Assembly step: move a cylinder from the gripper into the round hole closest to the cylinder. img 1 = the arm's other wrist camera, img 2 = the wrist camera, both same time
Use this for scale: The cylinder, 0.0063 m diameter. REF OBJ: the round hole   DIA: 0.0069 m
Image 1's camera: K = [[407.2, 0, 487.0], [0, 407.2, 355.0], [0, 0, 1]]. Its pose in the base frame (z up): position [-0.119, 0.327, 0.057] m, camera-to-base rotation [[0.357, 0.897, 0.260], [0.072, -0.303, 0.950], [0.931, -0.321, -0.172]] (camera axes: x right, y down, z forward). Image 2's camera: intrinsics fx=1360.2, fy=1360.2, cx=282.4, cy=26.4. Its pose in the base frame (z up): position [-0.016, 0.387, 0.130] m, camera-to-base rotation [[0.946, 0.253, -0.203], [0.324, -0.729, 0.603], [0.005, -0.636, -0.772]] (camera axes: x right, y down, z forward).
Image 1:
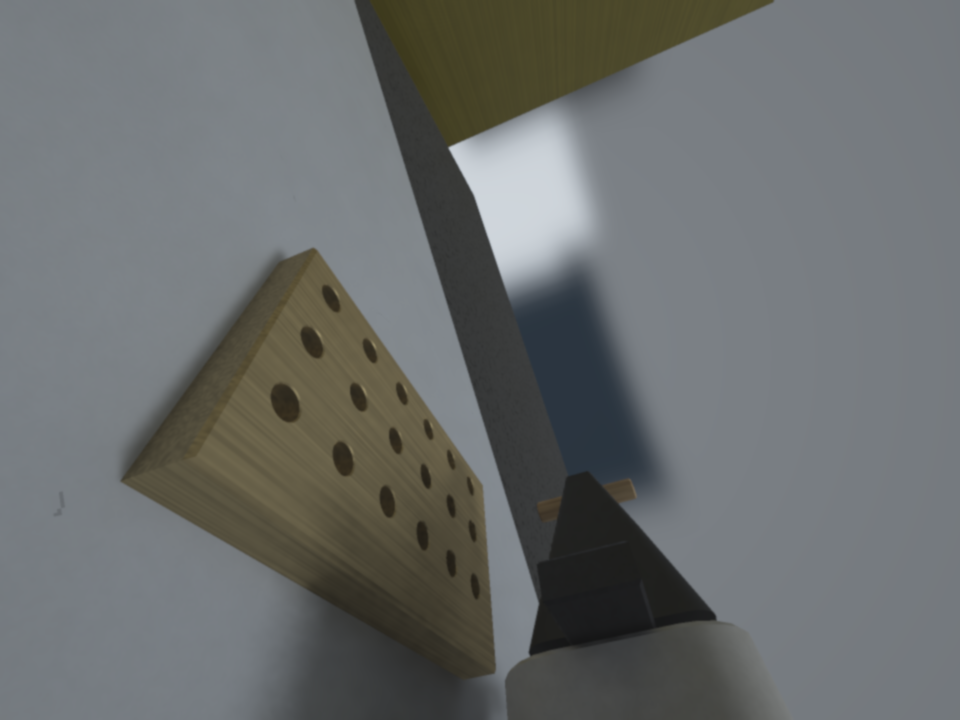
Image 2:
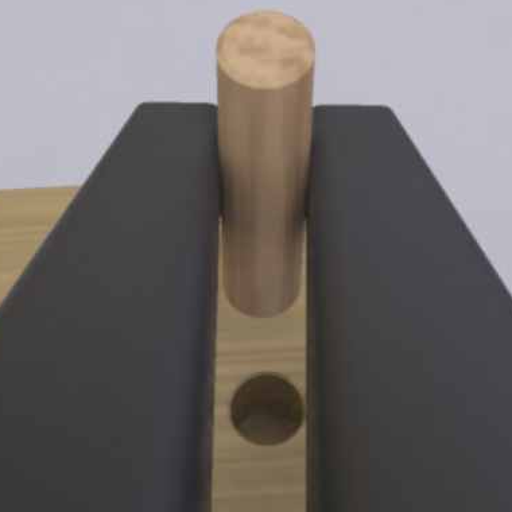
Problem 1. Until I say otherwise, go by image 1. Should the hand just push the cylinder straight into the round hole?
Yes. It's lined up and straight, so slide it straight in.
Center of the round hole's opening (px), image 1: (472, 531)
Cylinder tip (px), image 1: (539, 512)
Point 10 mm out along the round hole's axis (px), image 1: (501, 523)
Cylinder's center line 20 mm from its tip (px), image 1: (600, 496)
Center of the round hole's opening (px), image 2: (266, 408)
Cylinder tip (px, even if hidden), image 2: (262, 285)
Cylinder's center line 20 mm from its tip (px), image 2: (264, 139)
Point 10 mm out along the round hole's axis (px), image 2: (266, 359)
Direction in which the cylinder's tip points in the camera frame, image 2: [-0.02, 0.64, 0.77]
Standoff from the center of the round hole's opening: 23.3 mm
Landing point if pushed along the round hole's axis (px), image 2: (263, 408)
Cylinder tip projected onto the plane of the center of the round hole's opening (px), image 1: (472, 530)
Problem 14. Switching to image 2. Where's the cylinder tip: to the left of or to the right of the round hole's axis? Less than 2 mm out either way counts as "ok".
ok
